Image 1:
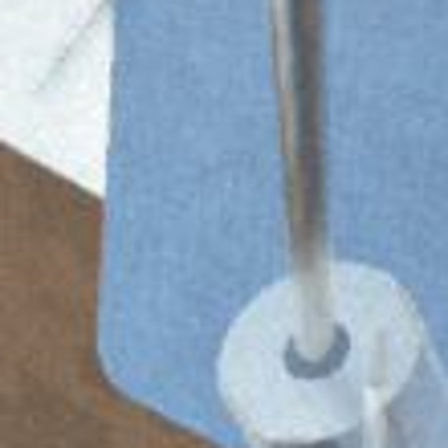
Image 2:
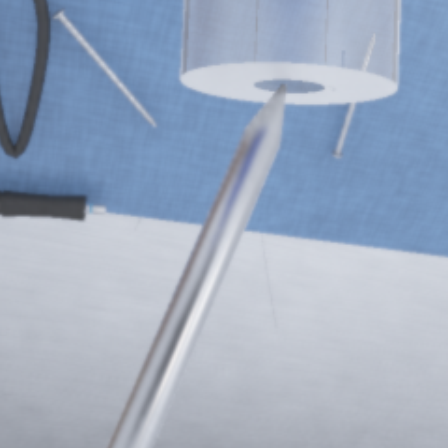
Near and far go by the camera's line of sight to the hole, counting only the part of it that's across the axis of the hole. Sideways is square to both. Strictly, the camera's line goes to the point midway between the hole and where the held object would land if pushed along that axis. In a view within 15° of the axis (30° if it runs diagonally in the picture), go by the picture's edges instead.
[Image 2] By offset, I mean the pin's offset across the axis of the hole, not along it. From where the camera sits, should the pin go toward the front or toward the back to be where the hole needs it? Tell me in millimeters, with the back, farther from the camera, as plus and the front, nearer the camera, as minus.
+2 mm

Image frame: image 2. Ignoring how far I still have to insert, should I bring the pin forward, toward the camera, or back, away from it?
I should bring it back.

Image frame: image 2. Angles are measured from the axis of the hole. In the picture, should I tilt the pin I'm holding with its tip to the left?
Yes

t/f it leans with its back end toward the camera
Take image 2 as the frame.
true

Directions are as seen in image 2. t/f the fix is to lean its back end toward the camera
false

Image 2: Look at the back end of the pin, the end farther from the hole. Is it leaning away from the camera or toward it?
Toward it
